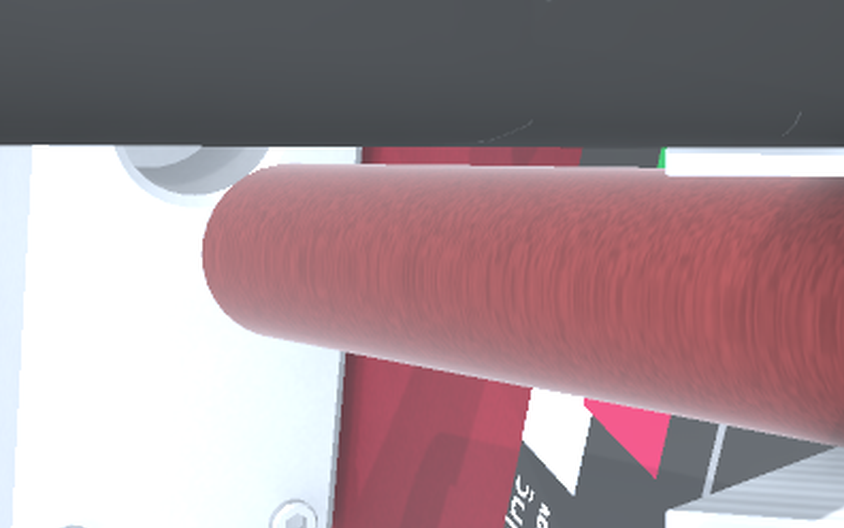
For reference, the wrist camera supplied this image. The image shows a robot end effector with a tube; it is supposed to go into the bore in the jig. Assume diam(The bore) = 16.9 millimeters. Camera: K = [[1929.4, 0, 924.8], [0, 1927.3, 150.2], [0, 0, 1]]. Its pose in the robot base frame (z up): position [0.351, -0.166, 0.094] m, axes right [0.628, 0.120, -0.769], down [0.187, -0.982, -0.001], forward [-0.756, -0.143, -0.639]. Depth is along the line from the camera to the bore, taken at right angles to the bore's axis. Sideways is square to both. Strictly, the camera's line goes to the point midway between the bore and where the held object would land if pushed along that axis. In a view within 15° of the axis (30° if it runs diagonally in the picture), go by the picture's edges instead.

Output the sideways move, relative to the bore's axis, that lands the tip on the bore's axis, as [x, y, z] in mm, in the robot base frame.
[0.0, 6.2, -3.5]
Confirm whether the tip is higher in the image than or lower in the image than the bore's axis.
lower
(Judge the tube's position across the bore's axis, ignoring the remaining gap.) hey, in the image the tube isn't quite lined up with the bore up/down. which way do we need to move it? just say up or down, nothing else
up
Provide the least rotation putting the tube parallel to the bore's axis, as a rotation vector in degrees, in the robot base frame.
[0, 0, -11]
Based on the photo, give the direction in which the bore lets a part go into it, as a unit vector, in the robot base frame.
[-1.00, 0.00, 0.00]
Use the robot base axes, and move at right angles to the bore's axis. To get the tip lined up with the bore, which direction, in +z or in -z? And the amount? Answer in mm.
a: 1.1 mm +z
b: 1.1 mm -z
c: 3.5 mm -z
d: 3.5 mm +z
c
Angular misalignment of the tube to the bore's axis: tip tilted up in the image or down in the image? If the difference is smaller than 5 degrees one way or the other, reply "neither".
down
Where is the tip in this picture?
[290, 251]
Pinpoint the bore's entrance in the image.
[204, 120]
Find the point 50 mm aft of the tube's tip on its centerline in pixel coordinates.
[557, 278]
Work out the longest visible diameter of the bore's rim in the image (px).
160 px
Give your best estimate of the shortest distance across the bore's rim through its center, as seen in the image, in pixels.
150 px
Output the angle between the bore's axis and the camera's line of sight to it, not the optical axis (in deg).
21.5 degrees
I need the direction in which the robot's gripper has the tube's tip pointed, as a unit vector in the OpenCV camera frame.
[-0.64, 0.00, 0.76]
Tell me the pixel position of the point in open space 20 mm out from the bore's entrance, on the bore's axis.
[273, 156]
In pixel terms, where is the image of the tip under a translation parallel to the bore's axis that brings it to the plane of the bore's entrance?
[167, 177]
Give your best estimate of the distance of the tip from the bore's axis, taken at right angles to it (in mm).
7.1 mm
